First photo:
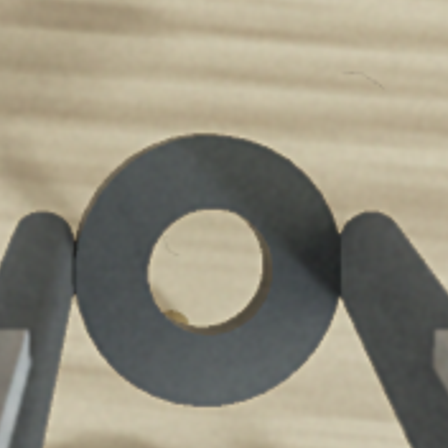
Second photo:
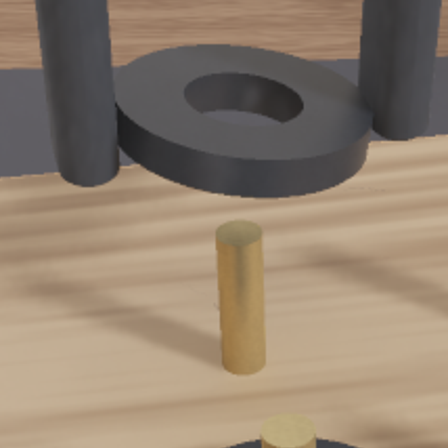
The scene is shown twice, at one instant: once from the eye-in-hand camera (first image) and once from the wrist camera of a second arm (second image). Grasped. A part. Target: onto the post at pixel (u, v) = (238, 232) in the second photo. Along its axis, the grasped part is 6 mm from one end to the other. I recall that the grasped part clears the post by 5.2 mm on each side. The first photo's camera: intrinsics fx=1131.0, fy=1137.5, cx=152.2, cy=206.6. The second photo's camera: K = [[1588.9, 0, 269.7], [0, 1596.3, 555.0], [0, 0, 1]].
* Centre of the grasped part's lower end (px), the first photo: (203, 265)
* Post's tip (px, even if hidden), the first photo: (173, 366)
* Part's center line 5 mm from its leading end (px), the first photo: (210, 271)
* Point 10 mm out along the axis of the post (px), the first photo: (174, 386)
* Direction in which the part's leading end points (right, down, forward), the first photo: [-0.15, -0.10, 0.98]
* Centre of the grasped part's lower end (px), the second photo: (239, 136)
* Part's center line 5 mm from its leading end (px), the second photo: (243, 103)
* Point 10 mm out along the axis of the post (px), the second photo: (236, 167)
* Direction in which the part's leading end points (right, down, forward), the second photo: [-0.11, 0.76, 0.64]
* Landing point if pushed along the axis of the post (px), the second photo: (240, 171)
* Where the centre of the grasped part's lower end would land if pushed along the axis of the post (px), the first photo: (201, 258)

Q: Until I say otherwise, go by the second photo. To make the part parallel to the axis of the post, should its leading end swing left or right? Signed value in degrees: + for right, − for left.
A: +7.9

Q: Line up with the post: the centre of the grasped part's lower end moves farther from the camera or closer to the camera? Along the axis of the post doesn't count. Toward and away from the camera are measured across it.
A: Closer

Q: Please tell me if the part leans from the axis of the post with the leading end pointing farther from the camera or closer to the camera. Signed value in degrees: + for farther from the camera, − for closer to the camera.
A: -3.4

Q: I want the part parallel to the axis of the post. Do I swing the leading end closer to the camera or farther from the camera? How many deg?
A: 3.4 deg farther

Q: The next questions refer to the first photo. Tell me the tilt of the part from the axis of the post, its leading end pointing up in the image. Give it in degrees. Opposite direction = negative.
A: -1.7

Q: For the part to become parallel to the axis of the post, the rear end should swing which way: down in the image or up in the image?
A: Down

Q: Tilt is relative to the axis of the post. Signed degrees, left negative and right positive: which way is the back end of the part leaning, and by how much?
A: +8.4°
